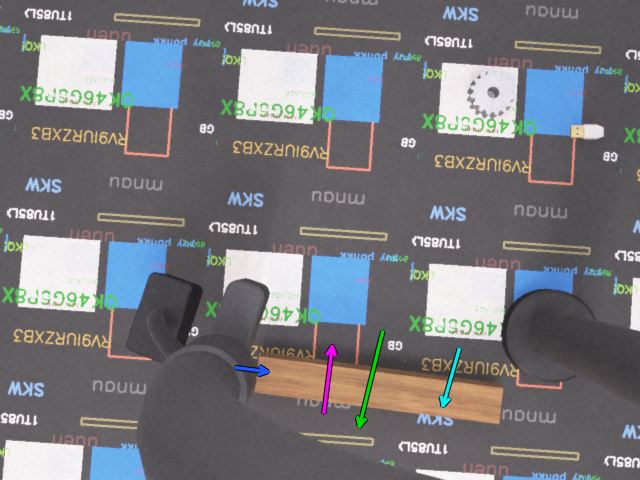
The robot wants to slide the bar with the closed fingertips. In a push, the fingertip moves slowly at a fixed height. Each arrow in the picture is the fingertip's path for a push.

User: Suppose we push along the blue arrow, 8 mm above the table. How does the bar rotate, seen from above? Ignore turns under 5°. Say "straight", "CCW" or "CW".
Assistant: straight
